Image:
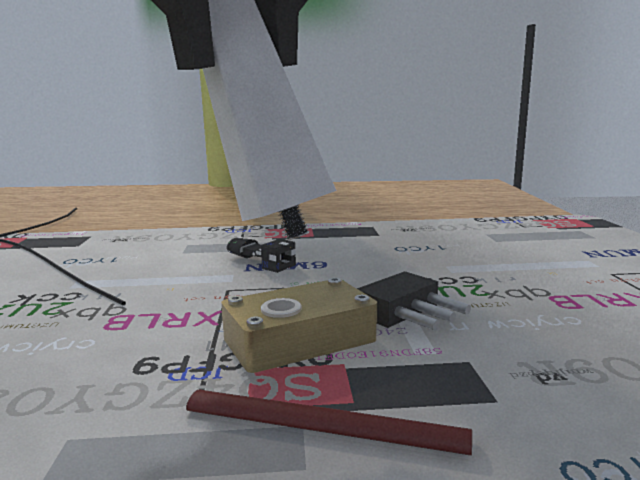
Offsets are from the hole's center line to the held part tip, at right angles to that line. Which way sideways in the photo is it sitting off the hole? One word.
right
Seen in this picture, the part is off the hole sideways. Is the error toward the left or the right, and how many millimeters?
Toward the right, 7.7 mm
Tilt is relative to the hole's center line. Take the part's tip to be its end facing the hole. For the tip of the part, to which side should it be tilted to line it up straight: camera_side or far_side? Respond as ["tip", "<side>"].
["tip", "far_side"]
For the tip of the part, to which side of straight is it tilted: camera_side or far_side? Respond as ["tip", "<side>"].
["tip", "camera_side"]
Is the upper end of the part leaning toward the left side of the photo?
Yes
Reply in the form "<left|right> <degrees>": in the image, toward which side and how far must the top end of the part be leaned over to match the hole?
right 17
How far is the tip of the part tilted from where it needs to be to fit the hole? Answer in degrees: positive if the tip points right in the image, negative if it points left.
+17°
